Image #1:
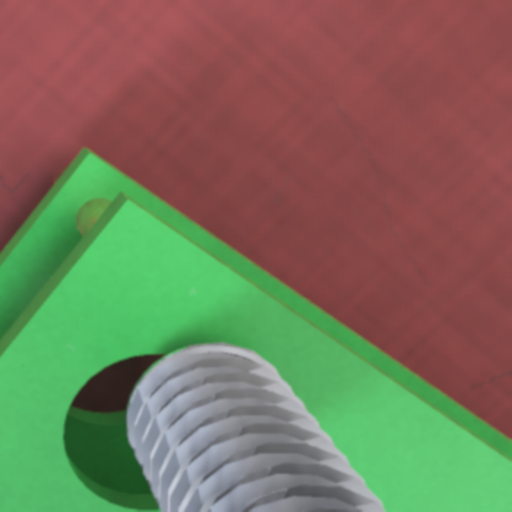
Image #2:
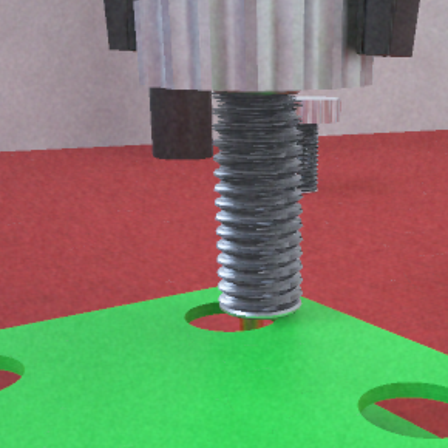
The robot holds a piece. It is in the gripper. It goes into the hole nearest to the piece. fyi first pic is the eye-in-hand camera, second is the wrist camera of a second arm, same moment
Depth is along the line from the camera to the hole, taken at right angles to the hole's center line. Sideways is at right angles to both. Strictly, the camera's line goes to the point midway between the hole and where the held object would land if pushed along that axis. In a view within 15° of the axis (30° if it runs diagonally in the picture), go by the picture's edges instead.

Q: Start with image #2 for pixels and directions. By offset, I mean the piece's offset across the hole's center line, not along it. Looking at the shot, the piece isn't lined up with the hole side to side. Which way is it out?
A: Right
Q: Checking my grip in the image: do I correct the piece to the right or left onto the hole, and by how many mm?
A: Left, 5.5 mm
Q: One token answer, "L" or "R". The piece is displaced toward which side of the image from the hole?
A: R
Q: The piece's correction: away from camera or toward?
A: Toward the camera.
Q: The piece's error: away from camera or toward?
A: Away from the camera.
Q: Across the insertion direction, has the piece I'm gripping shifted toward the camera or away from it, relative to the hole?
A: It has shifted away from the camera.
